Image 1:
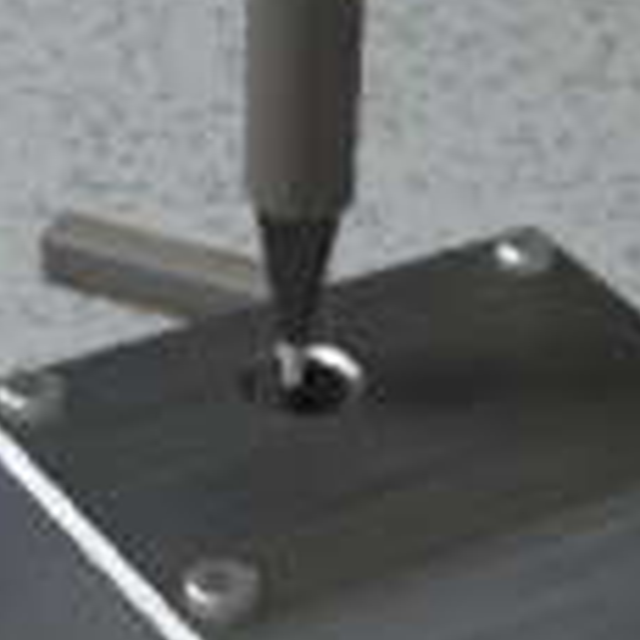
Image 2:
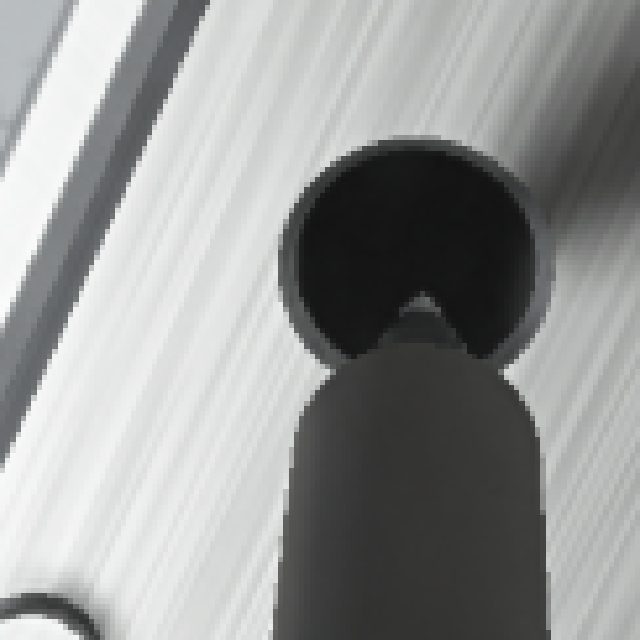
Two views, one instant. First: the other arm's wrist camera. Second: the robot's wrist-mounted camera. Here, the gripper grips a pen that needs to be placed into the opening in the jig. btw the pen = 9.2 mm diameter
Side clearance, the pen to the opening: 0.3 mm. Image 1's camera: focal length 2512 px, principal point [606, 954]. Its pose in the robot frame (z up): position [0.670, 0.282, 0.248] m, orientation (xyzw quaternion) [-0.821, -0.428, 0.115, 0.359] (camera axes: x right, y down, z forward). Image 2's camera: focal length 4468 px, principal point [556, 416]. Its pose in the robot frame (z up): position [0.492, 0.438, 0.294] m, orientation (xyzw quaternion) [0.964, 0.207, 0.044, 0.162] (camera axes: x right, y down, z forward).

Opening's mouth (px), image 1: [299, 379]
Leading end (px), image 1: [292, 383]
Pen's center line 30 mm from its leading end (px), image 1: [303, 62]
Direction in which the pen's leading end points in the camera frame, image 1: [-0.12, 0.69, 0.72]
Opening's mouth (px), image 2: [416, 269]
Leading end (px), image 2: [421, 305]
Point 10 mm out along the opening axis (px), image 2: [413, 346]
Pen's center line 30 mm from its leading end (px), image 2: [412, 573]
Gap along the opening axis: 0 mm
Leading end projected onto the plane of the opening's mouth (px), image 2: [422, 302]
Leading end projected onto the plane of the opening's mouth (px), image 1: [292, 387]
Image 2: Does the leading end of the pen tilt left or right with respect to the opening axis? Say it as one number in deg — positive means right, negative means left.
0
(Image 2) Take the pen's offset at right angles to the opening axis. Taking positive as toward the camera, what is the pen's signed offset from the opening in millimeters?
-1 mm
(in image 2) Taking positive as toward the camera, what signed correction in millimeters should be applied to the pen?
+1 mm
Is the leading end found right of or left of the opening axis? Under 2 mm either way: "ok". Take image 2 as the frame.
ok
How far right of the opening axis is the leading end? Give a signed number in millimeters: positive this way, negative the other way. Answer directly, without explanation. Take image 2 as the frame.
0
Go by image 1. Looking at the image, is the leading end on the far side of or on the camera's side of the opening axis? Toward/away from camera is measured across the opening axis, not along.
Camera's side
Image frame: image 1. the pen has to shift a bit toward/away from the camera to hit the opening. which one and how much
away, 1 mm
